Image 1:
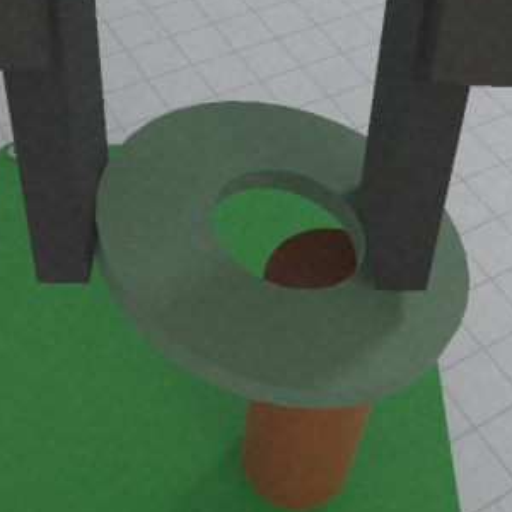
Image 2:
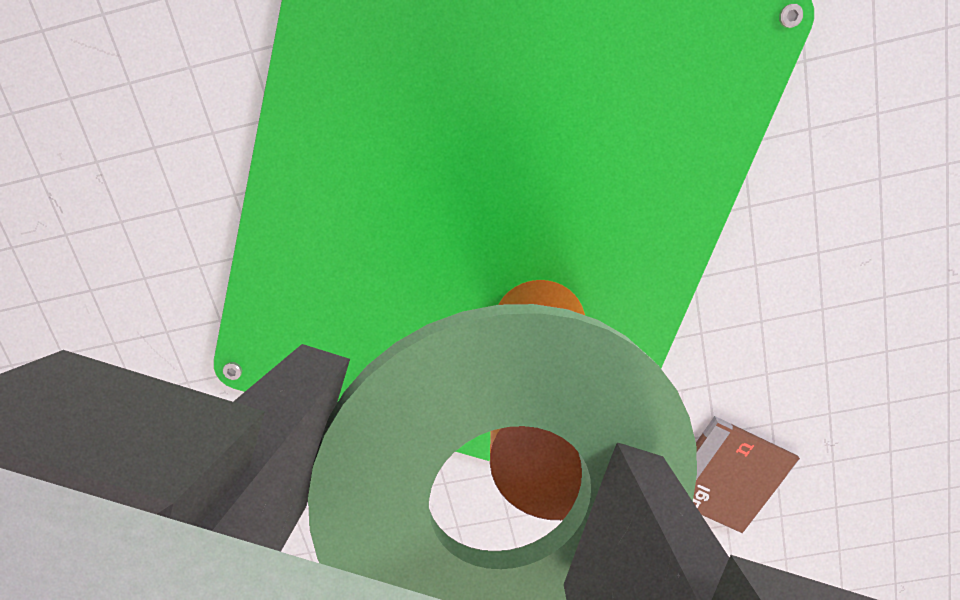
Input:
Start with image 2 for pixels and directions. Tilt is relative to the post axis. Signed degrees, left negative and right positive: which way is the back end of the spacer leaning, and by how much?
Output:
+11°

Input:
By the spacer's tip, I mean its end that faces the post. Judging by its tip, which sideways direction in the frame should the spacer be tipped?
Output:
Right

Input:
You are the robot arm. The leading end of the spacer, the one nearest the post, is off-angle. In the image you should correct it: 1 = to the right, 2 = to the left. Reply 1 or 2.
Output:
1

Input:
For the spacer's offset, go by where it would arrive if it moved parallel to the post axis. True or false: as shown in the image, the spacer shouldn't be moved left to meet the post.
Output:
True

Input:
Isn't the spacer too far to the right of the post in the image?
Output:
No

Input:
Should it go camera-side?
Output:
No.

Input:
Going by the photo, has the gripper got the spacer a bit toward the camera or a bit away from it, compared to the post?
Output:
A bit toward the camera, 3.3 mm.
